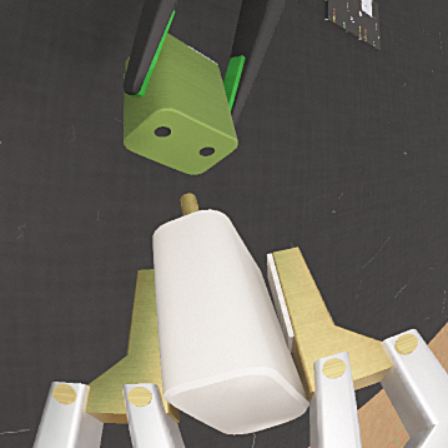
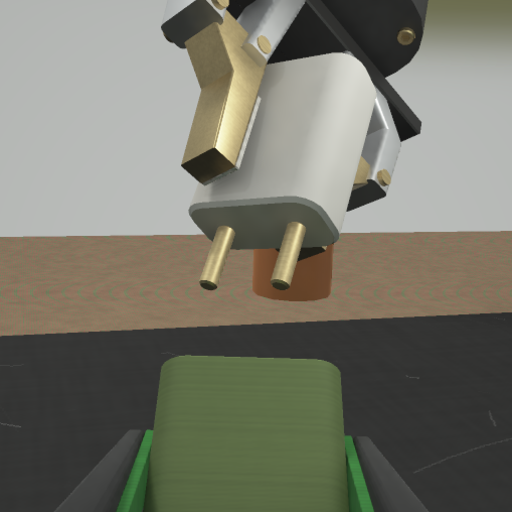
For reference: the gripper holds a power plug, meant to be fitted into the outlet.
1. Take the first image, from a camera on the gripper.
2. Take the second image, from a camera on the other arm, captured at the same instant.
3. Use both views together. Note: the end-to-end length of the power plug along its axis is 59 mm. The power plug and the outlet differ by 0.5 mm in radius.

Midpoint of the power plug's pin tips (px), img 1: (202, 220)
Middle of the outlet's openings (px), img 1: (185, 142)
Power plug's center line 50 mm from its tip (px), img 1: (235, 371)
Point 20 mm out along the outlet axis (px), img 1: (193, 194)
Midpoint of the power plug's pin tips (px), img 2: (242, 286)
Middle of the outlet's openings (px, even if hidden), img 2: (252, 387)
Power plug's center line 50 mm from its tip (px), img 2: (297, 113)
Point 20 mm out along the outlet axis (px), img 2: (254, 310)
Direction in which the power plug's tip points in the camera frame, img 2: [-0.26, 0.87, -0.43]
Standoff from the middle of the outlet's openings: 27.8 mm
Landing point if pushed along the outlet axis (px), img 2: (237, 389)
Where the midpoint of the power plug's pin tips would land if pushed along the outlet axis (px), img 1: (190, 146)
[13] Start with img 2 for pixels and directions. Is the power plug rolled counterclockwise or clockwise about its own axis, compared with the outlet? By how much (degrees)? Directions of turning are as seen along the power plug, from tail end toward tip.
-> Clockwise, 27 degrees
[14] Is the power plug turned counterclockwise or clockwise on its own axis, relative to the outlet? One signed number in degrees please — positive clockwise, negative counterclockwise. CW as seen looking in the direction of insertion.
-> 27
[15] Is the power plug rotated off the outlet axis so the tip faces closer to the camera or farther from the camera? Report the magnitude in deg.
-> Farther, 16 degrees
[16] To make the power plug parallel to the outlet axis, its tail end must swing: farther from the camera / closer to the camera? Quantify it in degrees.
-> Farther, 16 degrees
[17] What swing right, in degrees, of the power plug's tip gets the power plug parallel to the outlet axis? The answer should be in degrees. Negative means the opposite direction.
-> 14
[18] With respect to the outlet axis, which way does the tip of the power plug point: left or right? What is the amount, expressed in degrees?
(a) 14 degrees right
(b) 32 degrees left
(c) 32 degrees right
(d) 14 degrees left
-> d
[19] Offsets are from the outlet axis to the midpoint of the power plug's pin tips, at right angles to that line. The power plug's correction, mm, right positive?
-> 2.9 mm
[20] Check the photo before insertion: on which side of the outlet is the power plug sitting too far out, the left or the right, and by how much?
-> The left, 2.9 mm
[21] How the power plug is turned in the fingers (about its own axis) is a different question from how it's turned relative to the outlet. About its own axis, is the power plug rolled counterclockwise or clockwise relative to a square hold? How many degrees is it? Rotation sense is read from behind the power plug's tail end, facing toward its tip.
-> Counterclockwise, 16 degrees
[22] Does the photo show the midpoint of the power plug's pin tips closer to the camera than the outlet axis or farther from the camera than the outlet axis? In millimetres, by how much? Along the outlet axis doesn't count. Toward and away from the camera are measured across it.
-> Farther, 0.9 mm
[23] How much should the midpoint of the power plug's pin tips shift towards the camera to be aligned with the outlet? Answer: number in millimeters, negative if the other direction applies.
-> 0.9
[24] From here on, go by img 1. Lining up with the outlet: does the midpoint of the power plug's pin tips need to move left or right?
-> Left
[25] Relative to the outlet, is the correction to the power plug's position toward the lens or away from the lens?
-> Toward the lens
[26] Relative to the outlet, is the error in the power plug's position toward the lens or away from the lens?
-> Away from the lens
